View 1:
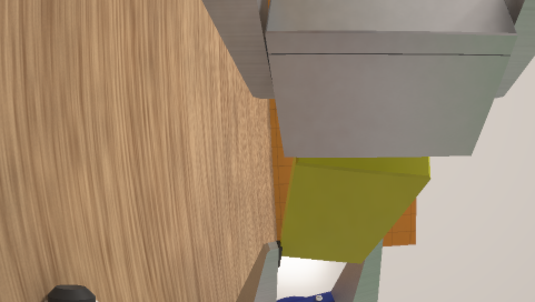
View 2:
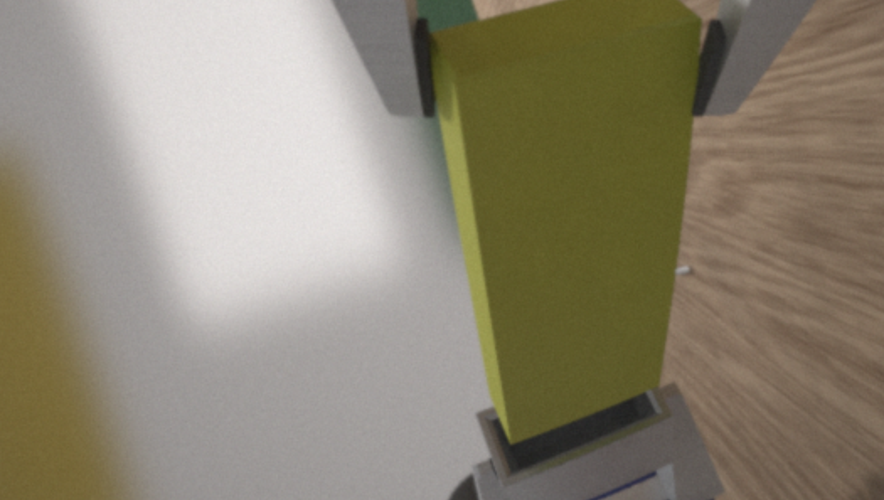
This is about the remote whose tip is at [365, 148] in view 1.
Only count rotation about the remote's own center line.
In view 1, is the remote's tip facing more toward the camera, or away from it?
toward

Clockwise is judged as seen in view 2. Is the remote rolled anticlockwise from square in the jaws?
yes
